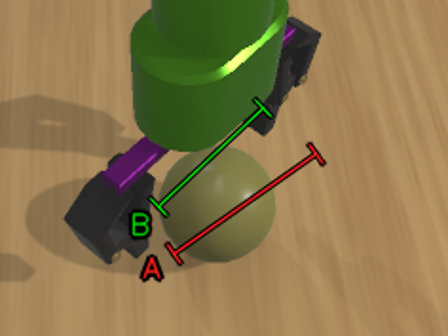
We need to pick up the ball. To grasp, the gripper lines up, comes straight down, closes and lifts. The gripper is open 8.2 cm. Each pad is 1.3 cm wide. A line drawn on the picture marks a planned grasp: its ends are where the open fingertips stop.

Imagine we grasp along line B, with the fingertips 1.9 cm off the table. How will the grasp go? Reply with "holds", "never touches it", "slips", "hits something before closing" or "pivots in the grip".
hits something before closing
